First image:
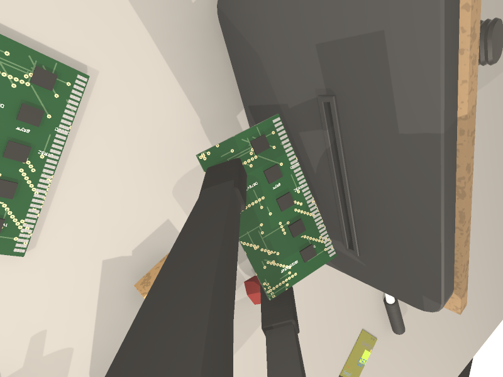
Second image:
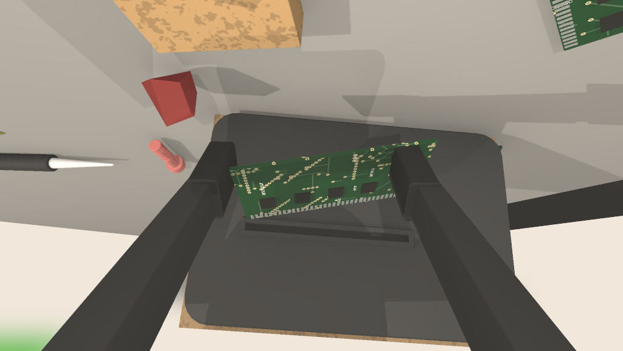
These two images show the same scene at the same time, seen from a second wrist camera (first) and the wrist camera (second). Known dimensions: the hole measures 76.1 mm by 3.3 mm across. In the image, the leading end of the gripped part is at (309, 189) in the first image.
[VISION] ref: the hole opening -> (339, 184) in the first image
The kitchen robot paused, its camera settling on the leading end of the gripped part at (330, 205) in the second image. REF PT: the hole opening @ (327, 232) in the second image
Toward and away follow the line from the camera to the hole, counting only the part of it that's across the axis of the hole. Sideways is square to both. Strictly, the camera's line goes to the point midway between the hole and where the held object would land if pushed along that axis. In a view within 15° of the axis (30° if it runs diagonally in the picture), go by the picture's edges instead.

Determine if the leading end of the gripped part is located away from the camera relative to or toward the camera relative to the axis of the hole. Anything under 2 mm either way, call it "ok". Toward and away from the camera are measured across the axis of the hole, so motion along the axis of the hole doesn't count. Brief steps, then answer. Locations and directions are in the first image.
Leading end at (309, 189), hole at (339, 184)
Gap along the axis ≈ 8.4 mm
Pushed straight in, it lands at (321, 180)
Its miss has a component of 11.8 px away from the camera
Scale that way ≈ 1.42 px/mm
Offset = 11.8 / 1.42 = 8.3 mm
=> away
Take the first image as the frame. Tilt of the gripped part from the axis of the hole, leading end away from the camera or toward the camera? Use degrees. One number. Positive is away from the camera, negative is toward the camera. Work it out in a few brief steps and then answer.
If it were straight, the gripped part would be seen about 54° from end-on
It's seen about 68° from end-on
Its back end leans 68 - 54 = 14° away from the camera, so its leading end points toward the camera
=> -14
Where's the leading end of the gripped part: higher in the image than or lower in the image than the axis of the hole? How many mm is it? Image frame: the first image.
higher, 6.8 mm
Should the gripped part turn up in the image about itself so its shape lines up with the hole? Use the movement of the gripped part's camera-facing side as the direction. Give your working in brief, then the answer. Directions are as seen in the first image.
Across its leading end, its midline runs from (279, 117) to (335, 252)
Matched to the hole, that would run from (288, 117) to (325, 246)
So it's rolled about 13° up in the image
=> no
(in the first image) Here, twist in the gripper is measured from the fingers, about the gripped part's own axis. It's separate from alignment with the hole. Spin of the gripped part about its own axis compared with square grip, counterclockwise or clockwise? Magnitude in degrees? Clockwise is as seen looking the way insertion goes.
counterclockwise, 11°
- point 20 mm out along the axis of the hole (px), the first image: (310, 208)
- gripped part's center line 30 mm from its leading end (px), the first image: (254, 221)
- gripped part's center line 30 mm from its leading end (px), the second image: (334, 168)
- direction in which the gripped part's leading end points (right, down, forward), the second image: [0.00, 0.53, 0.85]
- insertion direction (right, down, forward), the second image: [-0.05, 0.30, 0.95]
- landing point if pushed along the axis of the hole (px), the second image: (328, 209)
